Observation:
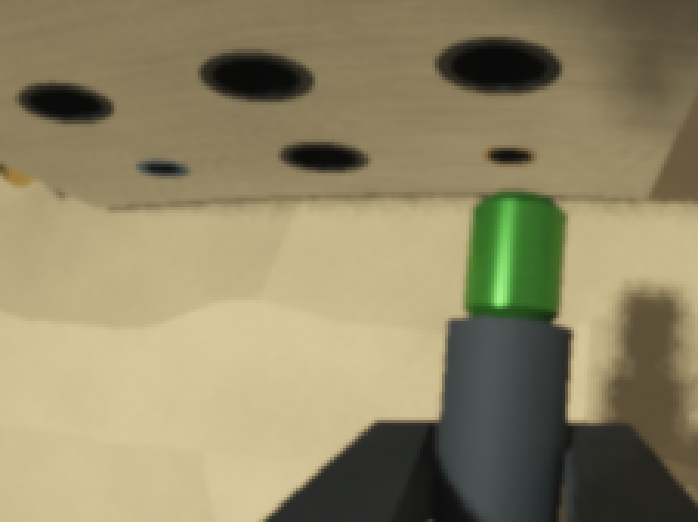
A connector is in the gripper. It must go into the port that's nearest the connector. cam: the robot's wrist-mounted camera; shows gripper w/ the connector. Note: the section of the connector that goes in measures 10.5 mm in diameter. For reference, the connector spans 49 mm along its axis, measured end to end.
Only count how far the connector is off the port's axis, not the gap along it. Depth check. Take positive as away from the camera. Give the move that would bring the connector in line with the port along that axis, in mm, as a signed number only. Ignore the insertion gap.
-2
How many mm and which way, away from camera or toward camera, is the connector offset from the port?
2 mm away from the camera.
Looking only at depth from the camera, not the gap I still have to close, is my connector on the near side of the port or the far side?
It's on the far side.
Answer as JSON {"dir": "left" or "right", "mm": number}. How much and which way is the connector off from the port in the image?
{"dir": "right", "mm": 3}
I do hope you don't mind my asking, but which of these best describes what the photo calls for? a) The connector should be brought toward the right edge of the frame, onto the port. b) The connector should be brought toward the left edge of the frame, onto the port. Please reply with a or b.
b
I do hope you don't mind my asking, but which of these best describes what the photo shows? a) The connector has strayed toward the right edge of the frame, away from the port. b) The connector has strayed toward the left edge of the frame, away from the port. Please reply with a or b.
a
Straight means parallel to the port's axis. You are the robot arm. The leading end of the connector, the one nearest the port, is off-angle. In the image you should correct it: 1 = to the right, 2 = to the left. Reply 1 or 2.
2
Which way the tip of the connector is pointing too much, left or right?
It points too much to the right.
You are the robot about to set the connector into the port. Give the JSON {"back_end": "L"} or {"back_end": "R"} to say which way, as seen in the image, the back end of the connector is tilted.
{"back_end": "L"}
